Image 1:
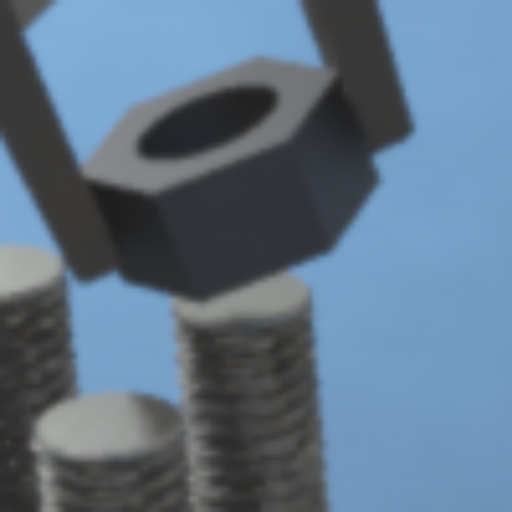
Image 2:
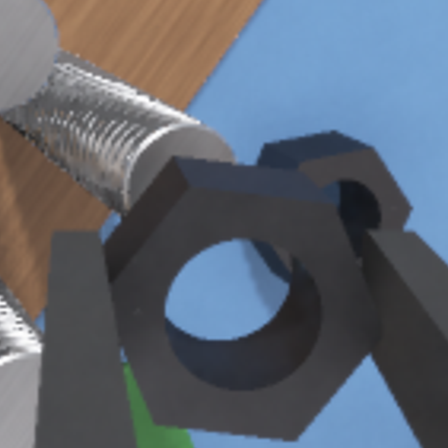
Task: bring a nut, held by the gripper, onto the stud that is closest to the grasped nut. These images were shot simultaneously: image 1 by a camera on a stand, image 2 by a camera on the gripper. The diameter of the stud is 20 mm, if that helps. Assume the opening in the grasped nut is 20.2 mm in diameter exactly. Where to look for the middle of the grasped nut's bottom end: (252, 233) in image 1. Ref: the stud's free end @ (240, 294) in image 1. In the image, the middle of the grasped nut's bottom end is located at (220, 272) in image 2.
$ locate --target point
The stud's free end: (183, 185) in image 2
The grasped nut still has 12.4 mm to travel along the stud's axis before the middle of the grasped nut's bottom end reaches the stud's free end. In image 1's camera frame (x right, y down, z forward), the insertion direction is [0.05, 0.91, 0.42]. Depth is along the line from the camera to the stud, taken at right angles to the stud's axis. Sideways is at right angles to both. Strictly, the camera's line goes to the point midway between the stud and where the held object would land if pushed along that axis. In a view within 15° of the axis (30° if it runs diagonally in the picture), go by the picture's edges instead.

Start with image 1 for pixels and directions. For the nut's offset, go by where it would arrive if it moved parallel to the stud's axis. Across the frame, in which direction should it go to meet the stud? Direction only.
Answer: left
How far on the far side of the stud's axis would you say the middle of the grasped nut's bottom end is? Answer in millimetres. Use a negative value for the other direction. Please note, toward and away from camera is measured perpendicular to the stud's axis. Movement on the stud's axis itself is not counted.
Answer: -9
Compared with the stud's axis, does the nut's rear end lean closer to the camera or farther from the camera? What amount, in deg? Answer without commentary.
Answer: 1.6° closer
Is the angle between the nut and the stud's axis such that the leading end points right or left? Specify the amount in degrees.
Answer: 16.4° right
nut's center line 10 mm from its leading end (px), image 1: (225, 168)
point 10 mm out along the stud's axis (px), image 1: (235, 226)
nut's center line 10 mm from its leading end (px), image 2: (233, 296)
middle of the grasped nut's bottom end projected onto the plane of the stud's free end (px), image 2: (184, 244)
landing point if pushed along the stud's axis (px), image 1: (260, 318)
